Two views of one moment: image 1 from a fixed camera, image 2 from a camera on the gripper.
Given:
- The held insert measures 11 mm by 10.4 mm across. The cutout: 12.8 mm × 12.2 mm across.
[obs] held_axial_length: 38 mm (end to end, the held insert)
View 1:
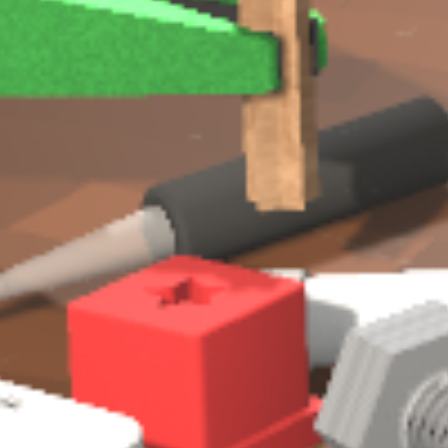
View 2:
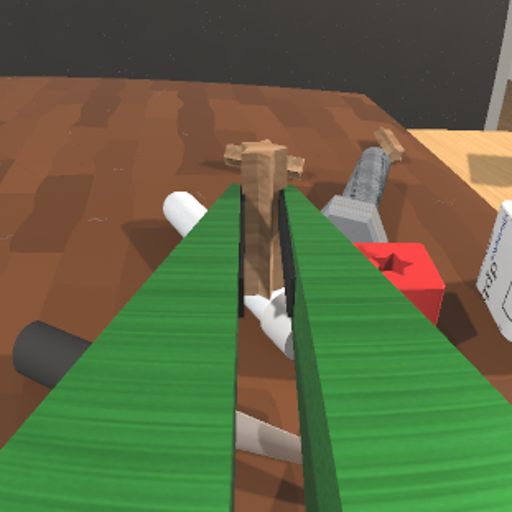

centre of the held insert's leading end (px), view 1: (283, 203)
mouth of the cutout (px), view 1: (186, 293)
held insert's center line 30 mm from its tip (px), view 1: (274, 11)
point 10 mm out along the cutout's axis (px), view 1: (183, 227)
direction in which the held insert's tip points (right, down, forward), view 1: [0.02, 0.98, 0.17]
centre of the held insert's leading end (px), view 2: (262, 288)
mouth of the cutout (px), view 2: (391, 264)
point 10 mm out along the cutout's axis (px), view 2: (396, 232)
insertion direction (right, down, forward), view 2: [0.00, 0.91, 0.42]
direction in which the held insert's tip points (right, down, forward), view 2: [0.02, 0.90, 0.44]
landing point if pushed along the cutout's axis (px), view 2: (262, 289)
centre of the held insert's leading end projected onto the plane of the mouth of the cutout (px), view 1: (283, 205)
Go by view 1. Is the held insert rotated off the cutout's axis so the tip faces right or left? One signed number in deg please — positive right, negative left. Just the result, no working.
0
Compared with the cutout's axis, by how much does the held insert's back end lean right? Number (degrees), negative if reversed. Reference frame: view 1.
0
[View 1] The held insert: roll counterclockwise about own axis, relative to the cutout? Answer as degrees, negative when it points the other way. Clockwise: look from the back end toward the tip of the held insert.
0
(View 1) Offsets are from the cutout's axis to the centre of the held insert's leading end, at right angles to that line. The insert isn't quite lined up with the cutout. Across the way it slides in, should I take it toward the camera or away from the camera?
toward
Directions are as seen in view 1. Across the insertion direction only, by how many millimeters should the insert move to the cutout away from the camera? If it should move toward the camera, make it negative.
-36.0 mm
